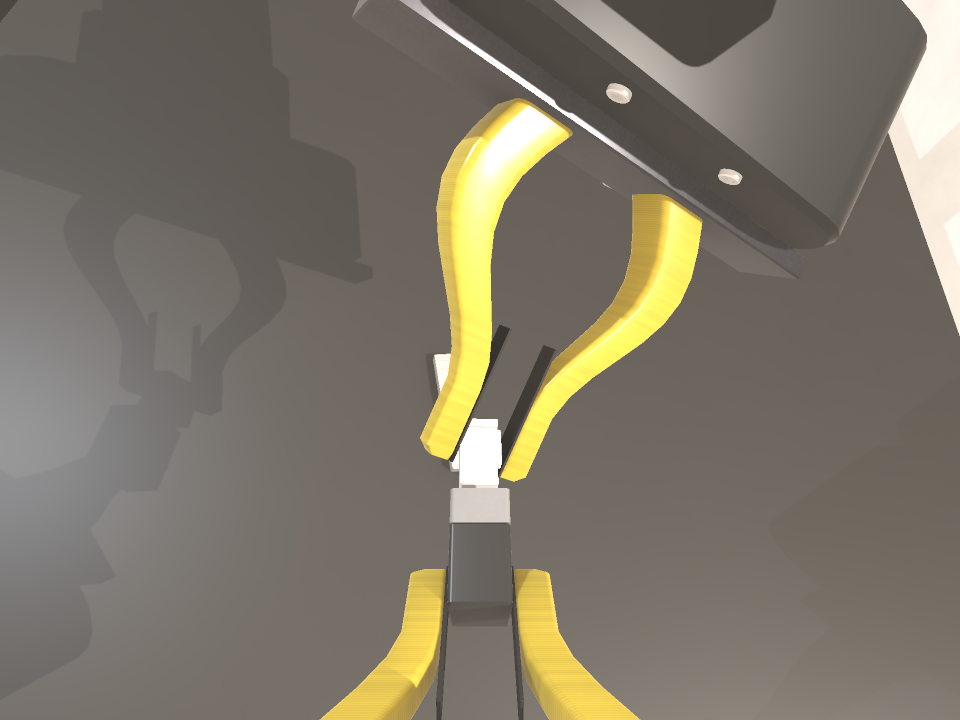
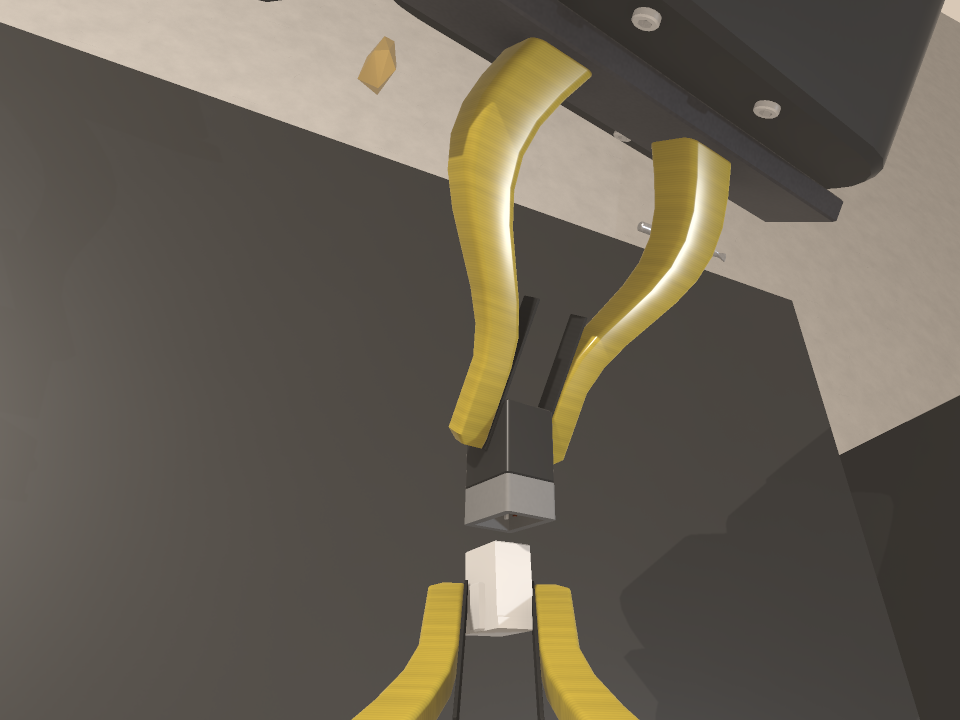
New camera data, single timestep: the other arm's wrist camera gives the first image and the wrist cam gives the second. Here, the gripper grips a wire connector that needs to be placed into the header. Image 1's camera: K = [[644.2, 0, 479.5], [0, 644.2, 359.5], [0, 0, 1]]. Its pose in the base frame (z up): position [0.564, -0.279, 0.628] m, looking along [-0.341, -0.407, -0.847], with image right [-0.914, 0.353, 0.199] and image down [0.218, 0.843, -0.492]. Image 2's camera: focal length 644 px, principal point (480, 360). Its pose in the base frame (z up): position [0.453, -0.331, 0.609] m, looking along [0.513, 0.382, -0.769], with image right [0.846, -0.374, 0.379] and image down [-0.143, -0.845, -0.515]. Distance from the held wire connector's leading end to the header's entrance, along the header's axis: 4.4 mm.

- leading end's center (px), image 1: (478, 495)
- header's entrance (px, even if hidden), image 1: (480, 503)
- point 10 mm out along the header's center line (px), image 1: (480, 463)
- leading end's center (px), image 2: (496, 548)
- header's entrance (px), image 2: (509, 522)
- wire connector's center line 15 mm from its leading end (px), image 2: (499, 624)
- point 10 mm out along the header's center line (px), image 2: (509, 572)
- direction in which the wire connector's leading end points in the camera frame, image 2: [-0.02, -0.88, 0.48]
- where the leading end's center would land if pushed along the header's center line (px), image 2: (497, 527)
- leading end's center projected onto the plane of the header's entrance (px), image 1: (478, 512)

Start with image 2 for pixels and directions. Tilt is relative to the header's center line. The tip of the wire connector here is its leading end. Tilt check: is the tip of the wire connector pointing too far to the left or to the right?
left

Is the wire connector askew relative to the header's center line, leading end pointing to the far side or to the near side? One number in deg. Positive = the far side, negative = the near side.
1.4

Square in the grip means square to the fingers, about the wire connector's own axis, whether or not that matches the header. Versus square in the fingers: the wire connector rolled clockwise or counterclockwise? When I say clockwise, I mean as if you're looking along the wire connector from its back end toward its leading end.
clockwise

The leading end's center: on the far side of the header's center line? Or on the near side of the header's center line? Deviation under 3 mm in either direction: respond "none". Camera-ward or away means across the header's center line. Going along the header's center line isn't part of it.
far side

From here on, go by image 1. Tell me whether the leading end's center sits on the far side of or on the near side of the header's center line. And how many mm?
far side, 5 mm

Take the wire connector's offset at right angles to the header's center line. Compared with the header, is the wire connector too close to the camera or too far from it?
Too far
